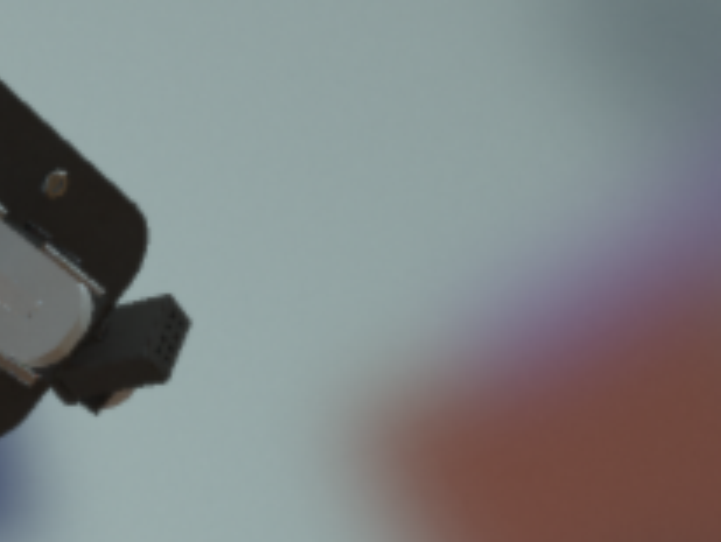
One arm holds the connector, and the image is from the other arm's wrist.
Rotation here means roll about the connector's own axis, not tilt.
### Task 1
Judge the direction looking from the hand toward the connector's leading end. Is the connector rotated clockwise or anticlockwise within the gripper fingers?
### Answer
anticlockwise

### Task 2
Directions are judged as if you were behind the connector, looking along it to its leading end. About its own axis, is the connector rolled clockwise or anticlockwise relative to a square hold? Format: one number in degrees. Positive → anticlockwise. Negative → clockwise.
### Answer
14
